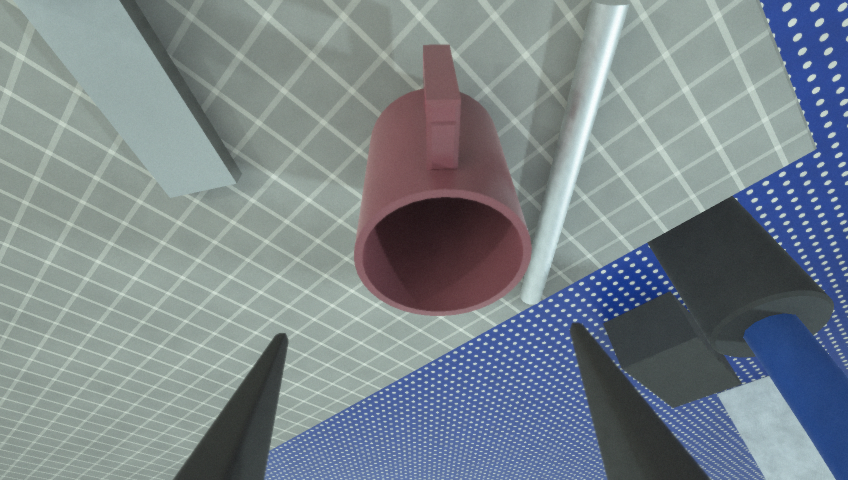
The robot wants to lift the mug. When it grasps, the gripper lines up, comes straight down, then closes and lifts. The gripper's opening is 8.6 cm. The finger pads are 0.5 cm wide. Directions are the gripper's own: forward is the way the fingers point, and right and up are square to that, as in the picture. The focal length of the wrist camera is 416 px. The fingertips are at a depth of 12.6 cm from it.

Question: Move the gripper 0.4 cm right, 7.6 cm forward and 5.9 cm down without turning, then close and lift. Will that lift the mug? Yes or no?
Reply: No

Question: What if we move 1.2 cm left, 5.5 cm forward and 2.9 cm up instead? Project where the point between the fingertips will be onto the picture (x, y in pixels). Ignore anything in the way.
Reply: (388, 155)

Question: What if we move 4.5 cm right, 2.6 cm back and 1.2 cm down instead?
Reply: (594, 429)

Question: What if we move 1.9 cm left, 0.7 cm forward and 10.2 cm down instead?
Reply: (393, 445)

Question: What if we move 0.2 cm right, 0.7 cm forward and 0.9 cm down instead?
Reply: (435, 330)
